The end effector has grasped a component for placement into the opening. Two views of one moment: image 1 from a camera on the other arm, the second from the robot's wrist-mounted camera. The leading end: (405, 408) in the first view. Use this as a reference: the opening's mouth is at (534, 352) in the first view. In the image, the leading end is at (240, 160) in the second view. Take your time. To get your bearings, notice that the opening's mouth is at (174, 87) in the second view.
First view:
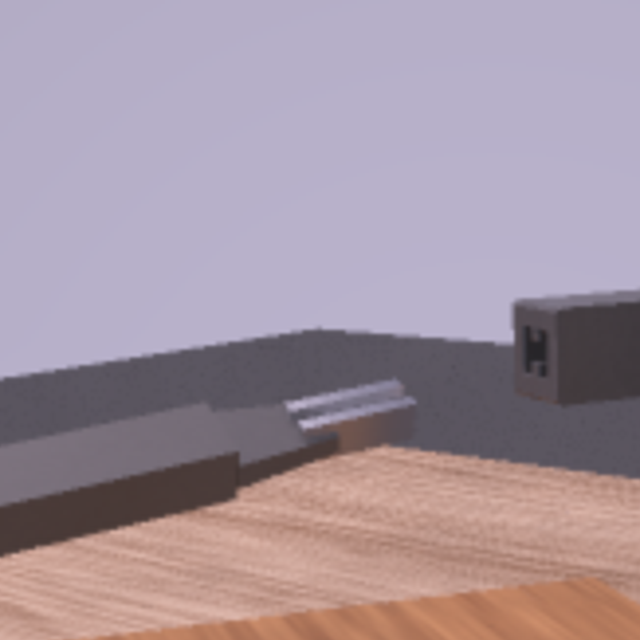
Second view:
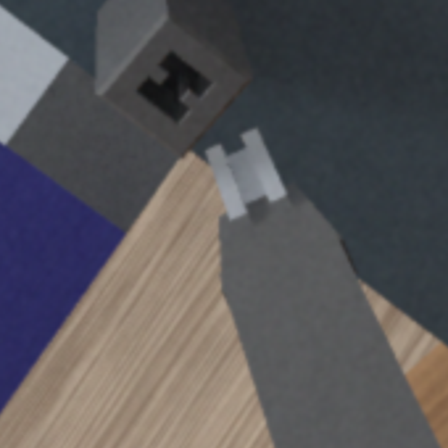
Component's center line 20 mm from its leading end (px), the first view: (184, 459)
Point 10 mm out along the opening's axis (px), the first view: (434, 362)
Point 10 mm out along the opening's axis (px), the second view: (181, 132)
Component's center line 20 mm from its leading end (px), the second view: (301, 311)
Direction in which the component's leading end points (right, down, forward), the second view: [-0.17, -0.38, 0.91]
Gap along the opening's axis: 14 mm
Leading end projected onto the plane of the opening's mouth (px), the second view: (225, 95)
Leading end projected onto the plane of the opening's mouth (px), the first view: (546, 393)
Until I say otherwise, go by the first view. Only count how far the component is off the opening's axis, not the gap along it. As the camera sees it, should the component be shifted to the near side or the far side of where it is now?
the far side
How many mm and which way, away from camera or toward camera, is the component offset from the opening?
1 mm toward the camera.
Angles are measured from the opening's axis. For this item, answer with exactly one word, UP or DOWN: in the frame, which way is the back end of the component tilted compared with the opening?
DOWN
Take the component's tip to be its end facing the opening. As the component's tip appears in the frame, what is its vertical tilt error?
Tip tilted up
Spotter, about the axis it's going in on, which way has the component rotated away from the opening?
Clockwise
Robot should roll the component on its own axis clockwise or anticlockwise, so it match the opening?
anticlockwise
